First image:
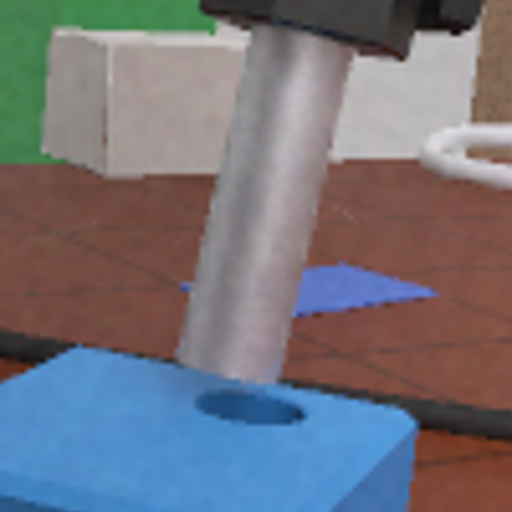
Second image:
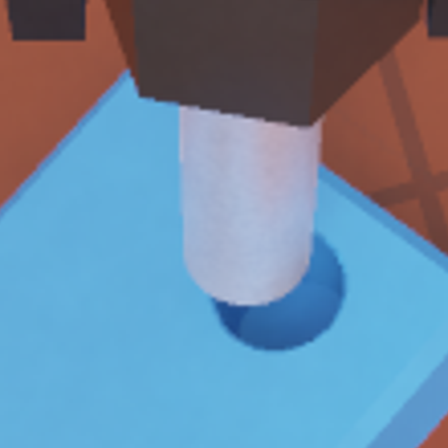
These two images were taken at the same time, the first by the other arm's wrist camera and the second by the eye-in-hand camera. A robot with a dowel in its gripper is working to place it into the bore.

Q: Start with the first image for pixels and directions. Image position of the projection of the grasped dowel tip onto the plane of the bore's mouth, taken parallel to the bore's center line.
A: [223, 400]
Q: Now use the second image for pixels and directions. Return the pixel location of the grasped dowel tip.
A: [247, 248]
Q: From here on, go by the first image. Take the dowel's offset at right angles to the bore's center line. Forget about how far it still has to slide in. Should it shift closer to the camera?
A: Yes
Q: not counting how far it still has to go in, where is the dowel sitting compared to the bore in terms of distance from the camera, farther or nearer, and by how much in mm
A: farther, 1 mm
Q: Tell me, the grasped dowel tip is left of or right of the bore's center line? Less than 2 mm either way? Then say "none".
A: left
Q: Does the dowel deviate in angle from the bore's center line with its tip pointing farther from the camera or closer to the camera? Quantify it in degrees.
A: 8.4 deg closer
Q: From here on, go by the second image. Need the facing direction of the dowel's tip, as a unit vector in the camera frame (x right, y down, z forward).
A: [-0.01, 0.35, 0.94]
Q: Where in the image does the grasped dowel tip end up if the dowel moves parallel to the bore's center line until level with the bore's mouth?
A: [253, 263]
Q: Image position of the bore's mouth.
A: [278, 286]
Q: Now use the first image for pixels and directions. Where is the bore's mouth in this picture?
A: [251, 407]
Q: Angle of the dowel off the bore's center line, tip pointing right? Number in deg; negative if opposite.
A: -7.2
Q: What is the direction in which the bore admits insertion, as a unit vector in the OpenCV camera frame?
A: [-0.09, 0.98, 0.18]
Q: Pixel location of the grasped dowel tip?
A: [226, 370]
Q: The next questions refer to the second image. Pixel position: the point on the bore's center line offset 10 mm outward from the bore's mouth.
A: [261, 242]
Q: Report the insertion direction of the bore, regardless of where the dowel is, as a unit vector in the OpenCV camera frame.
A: [0.17, 0.27, 0.95]
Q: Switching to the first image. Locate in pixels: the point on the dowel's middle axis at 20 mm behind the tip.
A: [266, 195]
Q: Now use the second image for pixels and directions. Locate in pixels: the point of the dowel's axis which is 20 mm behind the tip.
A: [250, 128]
